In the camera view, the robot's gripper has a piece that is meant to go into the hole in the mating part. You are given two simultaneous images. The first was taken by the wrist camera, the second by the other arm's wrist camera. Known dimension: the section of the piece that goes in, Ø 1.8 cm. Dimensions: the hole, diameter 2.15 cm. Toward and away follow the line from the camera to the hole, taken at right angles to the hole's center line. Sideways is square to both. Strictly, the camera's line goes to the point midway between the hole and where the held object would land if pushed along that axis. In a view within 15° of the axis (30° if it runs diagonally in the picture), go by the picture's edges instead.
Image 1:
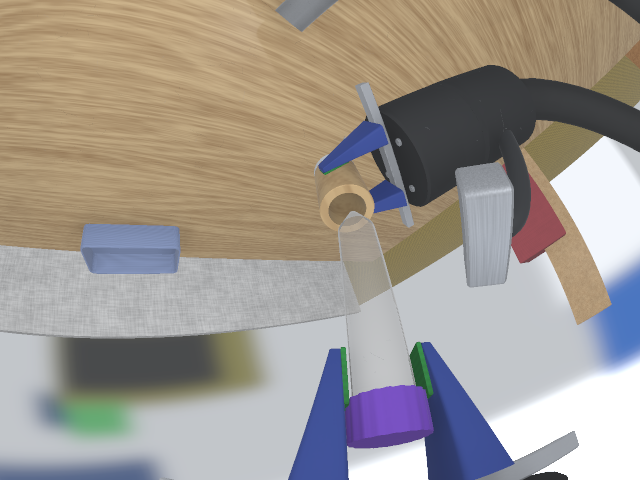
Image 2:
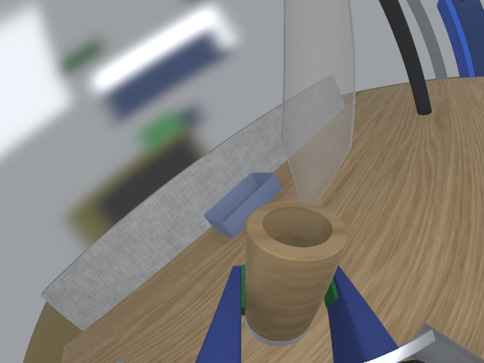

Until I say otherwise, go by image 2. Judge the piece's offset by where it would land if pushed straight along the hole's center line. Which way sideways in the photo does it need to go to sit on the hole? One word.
left
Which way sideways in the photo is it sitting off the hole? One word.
right
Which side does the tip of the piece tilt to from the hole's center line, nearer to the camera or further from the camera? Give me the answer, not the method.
nearer
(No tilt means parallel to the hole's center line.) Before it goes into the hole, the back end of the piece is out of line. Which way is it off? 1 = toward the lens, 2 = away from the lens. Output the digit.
2
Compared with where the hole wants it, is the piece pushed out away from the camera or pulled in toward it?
Pulled in
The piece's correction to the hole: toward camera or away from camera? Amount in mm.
Away from camera, 1.6 mm.
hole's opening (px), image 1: [347, 210]
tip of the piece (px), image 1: [353, 214]
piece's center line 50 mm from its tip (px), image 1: [366, 283]
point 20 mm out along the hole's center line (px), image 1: [354, 230]
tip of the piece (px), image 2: [308, 202]
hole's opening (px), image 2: [297, 224]
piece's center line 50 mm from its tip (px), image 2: [318, 17]
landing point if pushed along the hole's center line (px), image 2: [303, 228]
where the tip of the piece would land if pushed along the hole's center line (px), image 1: [350, 206]
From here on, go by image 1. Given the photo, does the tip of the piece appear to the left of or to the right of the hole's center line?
right
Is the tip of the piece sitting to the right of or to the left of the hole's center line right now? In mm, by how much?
right, 2.0 mm
